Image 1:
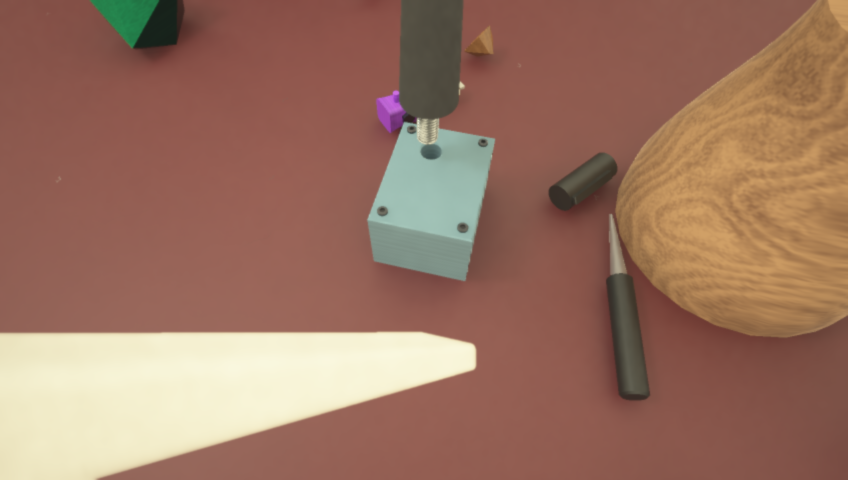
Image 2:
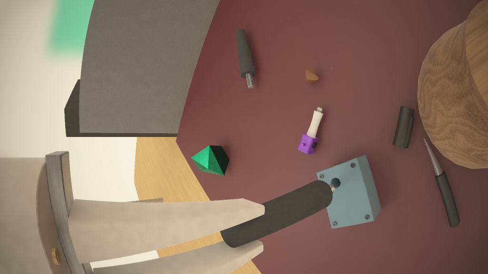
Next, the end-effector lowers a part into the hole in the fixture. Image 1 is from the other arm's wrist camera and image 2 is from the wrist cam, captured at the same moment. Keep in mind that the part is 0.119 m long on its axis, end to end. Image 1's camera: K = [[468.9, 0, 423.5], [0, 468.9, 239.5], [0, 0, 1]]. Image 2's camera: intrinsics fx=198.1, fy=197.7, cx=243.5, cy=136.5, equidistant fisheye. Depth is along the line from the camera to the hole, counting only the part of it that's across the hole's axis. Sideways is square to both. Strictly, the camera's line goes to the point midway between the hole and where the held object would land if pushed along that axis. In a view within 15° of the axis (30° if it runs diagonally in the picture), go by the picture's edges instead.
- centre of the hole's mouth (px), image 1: (431, 150)
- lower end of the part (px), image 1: (427, 137)
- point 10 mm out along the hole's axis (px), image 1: (431, 136)
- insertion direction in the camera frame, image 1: [-0.01, 0.54, 0.84]
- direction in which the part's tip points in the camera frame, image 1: [-0.02, 0.53, 0.85]
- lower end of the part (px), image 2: (330, 189)
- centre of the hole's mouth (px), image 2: (335, 183)
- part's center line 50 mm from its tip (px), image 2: (303, 202)
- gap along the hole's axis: 11.9 mm
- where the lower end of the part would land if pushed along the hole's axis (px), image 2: (335, 186)
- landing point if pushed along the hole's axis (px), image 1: (427, 154)
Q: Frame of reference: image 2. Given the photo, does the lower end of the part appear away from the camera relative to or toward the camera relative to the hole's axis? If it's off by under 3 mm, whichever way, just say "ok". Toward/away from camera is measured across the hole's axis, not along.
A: ok
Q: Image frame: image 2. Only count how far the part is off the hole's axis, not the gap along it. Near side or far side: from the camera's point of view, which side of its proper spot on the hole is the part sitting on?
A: Far side
